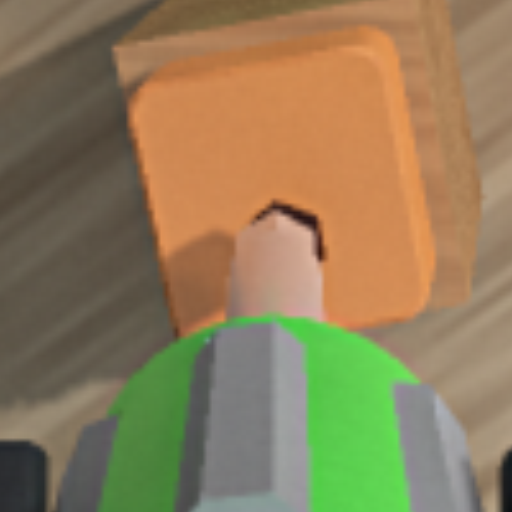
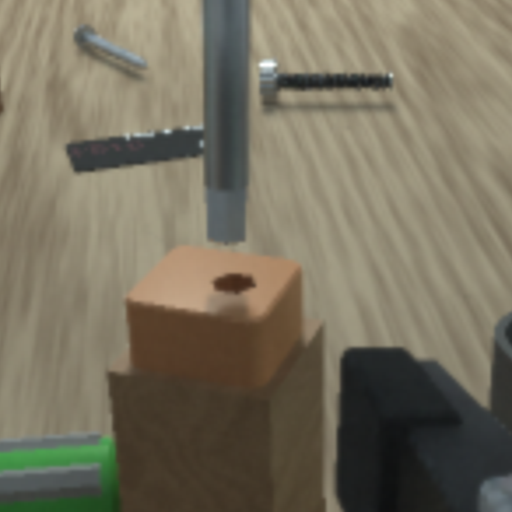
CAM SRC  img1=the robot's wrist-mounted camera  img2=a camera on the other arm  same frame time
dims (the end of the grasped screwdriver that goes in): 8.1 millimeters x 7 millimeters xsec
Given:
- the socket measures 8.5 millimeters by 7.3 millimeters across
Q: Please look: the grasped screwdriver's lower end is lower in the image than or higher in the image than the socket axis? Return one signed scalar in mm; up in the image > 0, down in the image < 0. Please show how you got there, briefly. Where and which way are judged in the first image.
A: Tip at (275, 252), socket at (283, 243)
Gap along the axis ≈ 8.6 mm
Pushed straight in, it lands at (285, 232)
Its miss has a component of 11.2 px up in the image
Scale that way ≈ 10.38 px/mm
Offset = 11.2 / 10.38 = 1.1 mm
=> +1.1
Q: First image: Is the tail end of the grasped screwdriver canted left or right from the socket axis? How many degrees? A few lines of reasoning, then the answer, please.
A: Tip at (275, 252)
50 mm back along its center line: (274, 394)
If it were straight, that would be at (205, 404)
The difference has a component of 68.5 px right
At about 13.69 px/mm, that's 68.5 / 13.69 = 5.0 mm
Its tail end leans asin(5.0 / 50) = 6° that way, so its tip points left
=> 6° right
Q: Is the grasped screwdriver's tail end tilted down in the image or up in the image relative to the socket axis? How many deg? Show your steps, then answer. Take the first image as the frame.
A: Tip at (275, 252)
50 mm back along its center line: (274, 394)
If it were straight, that would be at (205, 404)
The difference has a component of 10.6 px up in the image
At about 13.24 px/mm, that's 10.6 / 13.24 = 0.8 mm
Its tail end leans asin(0.8 / 50) = 1° that way, so its tip points down in the image
=> 1° up
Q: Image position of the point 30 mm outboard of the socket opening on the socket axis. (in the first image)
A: (248, 322)
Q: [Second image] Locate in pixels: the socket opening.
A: (233, 283)
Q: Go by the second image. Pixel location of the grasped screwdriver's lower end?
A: (226, 238)
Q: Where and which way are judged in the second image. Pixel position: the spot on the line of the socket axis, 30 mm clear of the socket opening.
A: (226, 124)
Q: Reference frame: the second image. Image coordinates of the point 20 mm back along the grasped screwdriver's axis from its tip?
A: (226, 127)
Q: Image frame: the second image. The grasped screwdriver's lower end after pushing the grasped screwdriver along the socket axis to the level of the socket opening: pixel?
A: (229, 281)
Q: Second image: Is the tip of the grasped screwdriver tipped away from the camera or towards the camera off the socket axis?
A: towards
